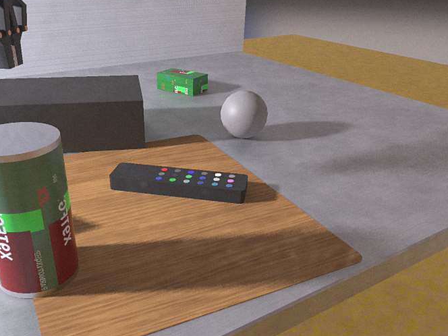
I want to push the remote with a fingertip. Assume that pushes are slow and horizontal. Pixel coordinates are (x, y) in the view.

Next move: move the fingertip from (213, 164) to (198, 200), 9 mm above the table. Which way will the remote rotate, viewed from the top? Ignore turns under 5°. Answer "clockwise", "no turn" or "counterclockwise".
clockwise
